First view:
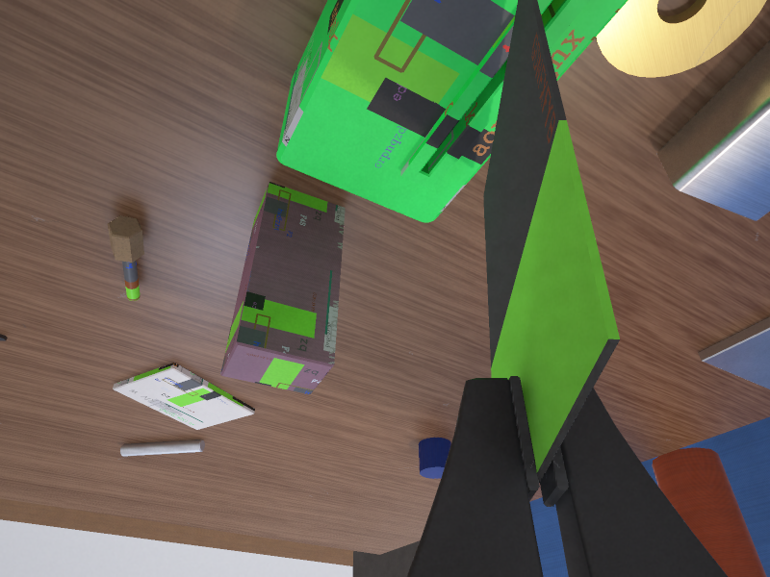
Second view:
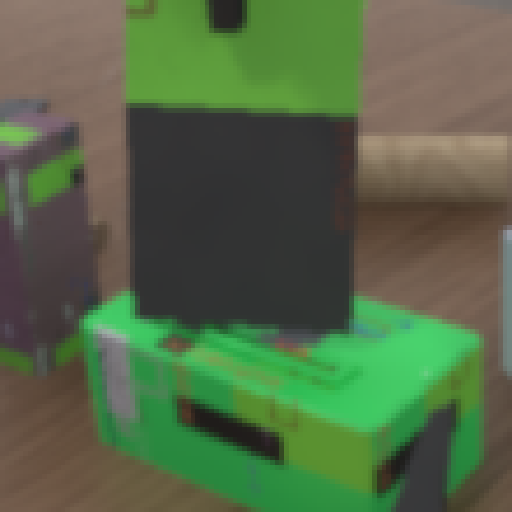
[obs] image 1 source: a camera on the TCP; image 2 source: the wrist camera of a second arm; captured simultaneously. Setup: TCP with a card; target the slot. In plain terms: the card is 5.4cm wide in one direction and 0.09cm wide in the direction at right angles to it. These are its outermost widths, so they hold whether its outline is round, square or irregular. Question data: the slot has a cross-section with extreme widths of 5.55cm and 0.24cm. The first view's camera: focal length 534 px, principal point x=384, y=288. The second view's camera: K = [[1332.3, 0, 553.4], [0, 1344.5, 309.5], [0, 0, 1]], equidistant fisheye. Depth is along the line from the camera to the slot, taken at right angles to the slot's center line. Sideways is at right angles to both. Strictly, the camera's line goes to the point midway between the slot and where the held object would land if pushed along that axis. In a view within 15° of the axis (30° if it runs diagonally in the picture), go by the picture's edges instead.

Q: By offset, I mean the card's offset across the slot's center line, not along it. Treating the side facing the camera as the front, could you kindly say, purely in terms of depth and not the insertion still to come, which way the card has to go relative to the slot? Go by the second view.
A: Toward the back

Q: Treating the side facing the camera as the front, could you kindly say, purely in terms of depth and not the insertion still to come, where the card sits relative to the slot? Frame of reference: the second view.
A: In front of it

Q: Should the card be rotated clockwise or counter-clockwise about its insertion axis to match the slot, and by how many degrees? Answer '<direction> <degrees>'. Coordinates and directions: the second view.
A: clockwise 29

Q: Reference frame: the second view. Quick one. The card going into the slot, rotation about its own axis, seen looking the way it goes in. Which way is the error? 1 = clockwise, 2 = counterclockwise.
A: 2

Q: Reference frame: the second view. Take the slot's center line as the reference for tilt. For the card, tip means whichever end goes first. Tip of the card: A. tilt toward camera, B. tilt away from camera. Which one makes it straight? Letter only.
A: B

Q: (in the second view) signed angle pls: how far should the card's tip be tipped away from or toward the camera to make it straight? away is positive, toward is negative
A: +4°

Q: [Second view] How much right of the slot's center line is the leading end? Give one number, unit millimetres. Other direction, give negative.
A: -0.5

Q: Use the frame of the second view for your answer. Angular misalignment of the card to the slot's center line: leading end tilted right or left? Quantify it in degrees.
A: 4° left

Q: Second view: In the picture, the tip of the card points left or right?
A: left

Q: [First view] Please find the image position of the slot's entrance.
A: x=490, y=89

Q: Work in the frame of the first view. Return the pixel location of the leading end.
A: x=502, y=100

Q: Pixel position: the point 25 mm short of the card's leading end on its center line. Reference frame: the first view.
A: x=508, y=166

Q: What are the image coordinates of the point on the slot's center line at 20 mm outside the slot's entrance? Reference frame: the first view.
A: x=502, y=143

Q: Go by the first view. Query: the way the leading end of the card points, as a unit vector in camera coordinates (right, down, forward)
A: [0.09, -0.75, 0.66]

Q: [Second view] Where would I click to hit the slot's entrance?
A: x=244, y=337

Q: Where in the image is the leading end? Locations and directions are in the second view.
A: x=240, y=326

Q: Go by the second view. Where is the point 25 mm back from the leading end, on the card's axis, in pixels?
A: x=240, y=227

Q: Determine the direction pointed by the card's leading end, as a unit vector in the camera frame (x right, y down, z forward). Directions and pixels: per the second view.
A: [-0.09, 0.91, 0.40]

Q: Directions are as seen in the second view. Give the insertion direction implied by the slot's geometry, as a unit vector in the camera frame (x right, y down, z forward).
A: [-0.03, 0.88, 0.48]

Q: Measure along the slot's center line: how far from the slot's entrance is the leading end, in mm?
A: 4.1 mm

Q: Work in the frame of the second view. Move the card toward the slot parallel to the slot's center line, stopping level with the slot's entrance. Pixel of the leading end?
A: x=242, y=341

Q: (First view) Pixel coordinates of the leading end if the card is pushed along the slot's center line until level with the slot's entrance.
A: x=499, y=89
